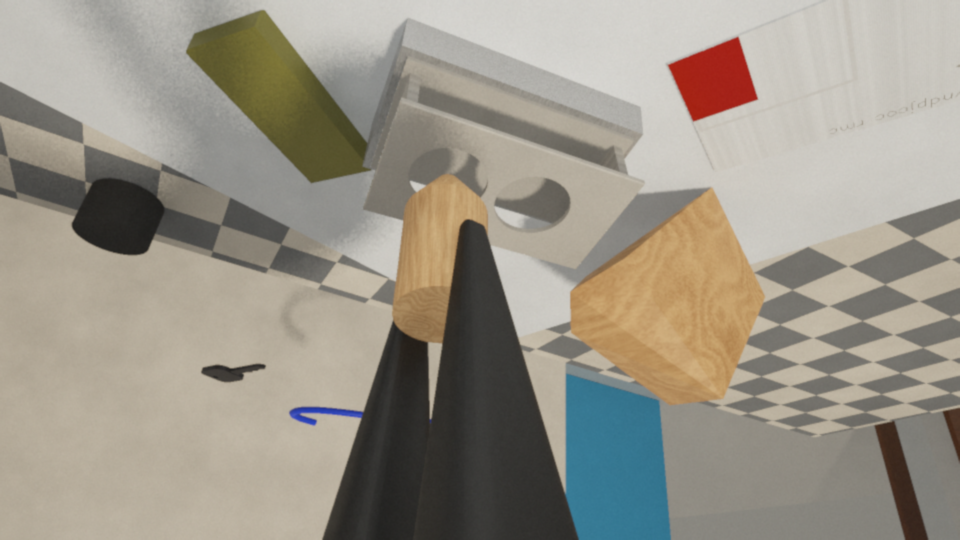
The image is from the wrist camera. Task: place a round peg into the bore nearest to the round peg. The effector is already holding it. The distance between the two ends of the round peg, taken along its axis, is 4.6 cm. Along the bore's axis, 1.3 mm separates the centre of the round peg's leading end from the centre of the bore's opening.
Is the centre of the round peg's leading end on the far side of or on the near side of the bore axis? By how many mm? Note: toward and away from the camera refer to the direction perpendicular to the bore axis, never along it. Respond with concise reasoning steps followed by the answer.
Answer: Tip at [447, 182], bore at [448, 180]
Gap along the axis ≈ 1.3 mm
Pushed straight in, it lands at [448, 179]
Its miss has a component of 0.5 px to the near side
Scale that way ≈ 2.72 px/mm
Offset = 0.5 / 2.72 = 0.2 mm
Final answer: Near side, 0.2 mm
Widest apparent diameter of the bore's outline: 80 px
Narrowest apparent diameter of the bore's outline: 61 px
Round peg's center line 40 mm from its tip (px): [441, 295]
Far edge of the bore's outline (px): [446, 209]
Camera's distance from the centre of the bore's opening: 16.7 cm
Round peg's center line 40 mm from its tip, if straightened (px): [441, 295]
